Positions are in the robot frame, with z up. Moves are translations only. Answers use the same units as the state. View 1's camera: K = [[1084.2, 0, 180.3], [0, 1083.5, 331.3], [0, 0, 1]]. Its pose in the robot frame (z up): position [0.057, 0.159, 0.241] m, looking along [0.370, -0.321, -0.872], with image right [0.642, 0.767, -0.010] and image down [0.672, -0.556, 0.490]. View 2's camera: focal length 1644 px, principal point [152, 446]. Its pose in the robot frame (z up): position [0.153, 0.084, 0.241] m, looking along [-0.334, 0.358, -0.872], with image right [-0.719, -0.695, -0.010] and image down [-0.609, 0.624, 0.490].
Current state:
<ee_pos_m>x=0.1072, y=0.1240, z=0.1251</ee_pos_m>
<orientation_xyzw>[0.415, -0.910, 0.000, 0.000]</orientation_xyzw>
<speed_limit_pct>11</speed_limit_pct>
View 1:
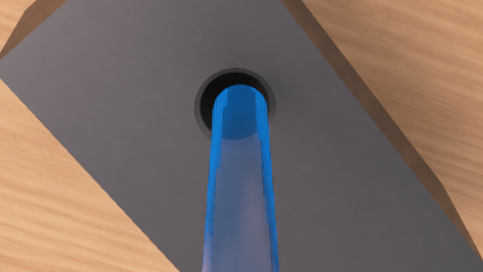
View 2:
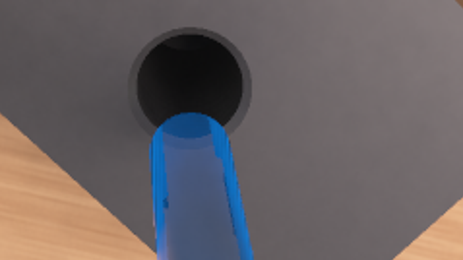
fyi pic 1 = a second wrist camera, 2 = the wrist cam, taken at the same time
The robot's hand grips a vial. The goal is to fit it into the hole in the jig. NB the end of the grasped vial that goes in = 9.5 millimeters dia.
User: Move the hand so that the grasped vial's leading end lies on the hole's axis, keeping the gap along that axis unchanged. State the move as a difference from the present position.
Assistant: x=0.0024, y=-0.0026, z=0.0000
